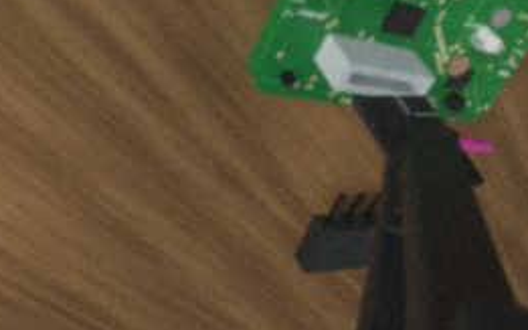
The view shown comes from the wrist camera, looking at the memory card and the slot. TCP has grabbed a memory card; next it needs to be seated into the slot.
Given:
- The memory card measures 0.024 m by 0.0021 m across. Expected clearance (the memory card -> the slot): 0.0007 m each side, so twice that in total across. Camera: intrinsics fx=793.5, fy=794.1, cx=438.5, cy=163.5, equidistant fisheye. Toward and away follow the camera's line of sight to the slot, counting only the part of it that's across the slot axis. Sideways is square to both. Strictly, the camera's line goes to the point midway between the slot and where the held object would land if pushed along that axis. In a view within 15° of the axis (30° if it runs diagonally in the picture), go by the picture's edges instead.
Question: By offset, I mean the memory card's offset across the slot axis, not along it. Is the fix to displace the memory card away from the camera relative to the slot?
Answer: Yes
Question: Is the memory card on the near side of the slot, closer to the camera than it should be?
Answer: Yes
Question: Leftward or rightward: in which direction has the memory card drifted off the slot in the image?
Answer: Leftward
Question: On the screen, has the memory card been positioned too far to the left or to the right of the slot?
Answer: It has been positioned too far to the left.
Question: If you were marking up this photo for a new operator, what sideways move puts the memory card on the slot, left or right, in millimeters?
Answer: Right, 1.9 mm
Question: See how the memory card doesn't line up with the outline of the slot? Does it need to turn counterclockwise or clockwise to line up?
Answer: clockwise
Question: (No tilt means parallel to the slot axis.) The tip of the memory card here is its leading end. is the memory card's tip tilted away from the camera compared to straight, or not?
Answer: no
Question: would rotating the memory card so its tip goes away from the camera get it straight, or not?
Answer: yes
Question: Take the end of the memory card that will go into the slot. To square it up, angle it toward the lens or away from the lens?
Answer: Away from the lens
